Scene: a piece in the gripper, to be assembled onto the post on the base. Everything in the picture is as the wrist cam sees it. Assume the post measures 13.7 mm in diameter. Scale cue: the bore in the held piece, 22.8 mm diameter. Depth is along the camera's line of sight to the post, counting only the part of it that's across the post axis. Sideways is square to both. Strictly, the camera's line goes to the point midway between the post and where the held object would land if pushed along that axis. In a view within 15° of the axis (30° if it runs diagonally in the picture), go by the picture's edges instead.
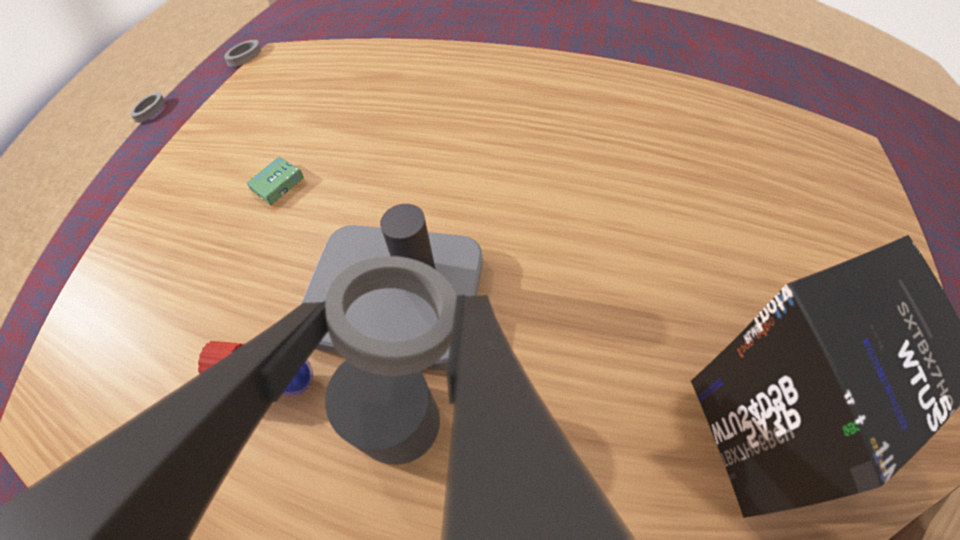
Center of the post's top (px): [402, 220]
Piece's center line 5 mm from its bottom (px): [391, 309]
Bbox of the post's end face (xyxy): [380, 203, 424, 238]
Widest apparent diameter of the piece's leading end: 126 px
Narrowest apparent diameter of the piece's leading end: 98 px
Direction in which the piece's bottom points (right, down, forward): [-0.18, 0.72, 0.67]
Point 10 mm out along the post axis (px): [396, 197]
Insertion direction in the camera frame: [0.04, 0.56, 0.83]
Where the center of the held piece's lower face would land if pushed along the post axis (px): [396, 333]
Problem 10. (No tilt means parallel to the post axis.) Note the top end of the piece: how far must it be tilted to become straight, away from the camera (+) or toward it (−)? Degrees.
-7.8°
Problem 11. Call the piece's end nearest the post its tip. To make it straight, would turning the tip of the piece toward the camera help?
No
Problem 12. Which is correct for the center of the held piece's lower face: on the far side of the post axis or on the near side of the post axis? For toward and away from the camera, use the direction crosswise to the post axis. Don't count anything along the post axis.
Near side
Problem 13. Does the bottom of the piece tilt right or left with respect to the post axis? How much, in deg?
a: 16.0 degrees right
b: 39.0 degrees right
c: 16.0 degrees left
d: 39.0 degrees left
c
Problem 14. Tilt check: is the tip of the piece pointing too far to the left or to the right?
left
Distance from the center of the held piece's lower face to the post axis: 36.9 mm
